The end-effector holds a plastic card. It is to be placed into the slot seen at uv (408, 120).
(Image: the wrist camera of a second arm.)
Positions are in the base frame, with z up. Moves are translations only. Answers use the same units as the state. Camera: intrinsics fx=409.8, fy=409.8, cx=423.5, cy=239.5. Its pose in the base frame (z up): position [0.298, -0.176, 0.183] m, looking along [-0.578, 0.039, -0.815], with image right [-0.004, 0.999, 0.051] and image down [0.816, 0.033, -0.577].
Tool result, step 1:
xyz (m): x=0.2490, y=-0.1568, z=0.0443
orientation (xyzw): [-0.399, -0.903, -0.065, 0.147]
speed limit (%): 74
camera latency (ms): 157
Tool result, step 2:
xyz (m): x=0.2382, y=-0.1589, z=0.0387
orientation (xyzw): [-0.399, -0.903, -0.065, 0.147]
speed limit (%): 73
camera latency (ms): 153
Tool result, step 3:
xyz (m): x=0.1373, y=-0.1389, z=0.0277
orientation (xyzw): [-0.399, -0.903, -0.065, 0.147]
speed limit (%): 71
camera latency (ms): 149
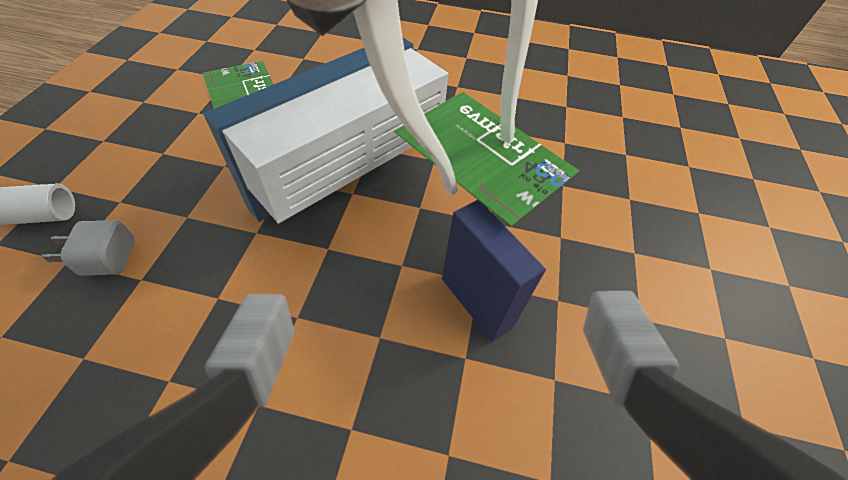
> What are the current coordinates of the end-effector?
x=0.1373, y=-0.1389, z=0.0277
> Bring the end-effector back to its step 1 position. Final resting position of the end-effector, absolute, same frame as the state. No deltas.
x=0.2490, y=-0.1568, z=0.0443
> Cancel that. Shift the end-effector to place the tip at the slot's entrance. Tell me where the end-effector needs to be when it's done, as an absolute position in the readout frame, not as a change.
x=0.1233, y=-0.1515, z=0.0088
